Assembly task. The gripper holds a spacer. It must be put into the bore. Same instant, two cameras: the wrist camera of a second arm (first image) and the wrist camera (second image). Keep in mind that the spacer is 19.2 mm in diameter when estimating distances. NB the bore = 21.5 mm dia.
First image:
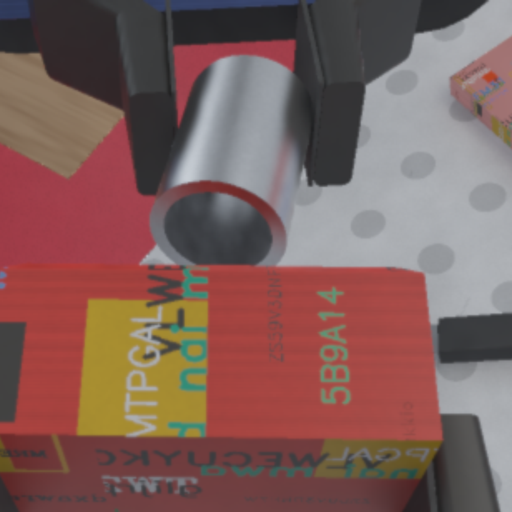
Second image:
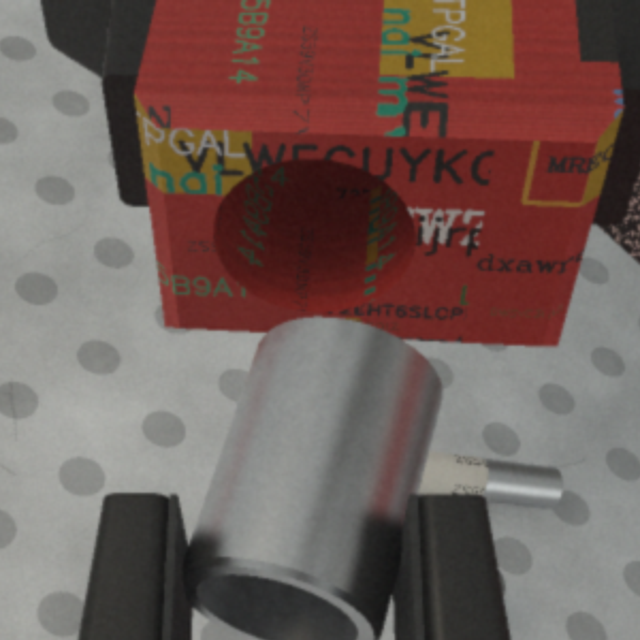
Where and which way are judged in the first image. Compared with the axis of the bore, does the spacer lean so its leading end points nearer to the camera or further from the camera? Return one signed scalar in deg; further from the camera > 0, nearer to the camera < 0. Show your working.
Leading end at (217, 233)
20 mm back along its center line: (243, 135)
If it were straight, that would be at (218, 122)
The difference has a component of 11.7 px further from the camera
At about 4.86 px/mm, that's 11.7 / 4.86 = 2.4 mm
Its back end leans asin(2.4 / 20) = 7° that way, so its leading end points nearer to the camera
Answer: -7
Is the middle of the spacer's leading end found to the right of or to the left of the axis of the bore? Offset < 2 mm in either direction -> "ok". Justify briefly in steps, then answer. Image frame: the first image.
Leading end at (217, 233), bore at (253, 328)
Gap along the axis ≈ 16.6 mm
Pushed straight in, it lands at (216, 339)
Its miss has a component of 37.0 px to the left
Scale that way ≈ 7.86 px/mm
Offset = 37.0 / 7.86 = 4.7 mm
Answer: Left
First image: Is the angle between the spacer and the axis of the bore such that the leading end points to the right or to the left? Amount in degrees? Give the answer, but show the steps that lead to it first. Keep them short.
Leading end at (217, 233)
20 mm back along its center line: (243, 135)
If it were straight, that would be at (218, 122)
The difference has a component of 24.9 px to the right
At about 6.8 px/mm, that's 24.9 / 6.8 = 3.7 mm
Its back end leans asin(3.7 / 20) = 11° that way, so its leading end points to the left
Answer: Left, 11°
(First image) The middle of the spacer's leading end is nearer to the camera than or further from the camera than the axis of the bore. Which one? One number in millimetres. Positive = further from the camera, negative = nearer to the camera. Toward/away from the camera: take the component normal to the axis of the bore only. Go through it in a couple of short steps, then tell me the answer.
The first image: leading end at (217, 233), bore at (253, 328)
The second image: leading end at (347, 378), bore at (313, 240)
Let g be the gap along the axis, d the offset away from the first image's camera, and s the offset to the right in the first image
s ≈ -4.7 mm
In the first image it looks 13.0 mm out along the axis: 0.86 g - 0.52 d - 0.01 s = 13.0
In the second image it looks 13.0 mm out along the axis: 0.68 g + 0.73 d + 0.02 s = 13.0
Solving: g = 16.6 mm, d = 2.5 mm
Answer: 2.5
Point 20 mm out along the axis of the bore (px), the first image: (252, 201)
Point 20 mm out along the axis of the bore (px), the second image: (298, 385)
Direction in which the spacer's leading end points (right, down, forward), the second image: [0.29, -0.86, 0.42]
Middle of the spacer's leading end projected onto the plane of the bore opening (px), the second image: (356, 261)
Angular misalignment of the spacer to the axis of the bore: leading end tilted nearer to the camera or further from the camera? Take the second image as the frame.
Nearer
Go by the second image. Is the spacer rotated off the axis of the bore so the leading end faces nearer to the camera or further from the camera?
Nearer
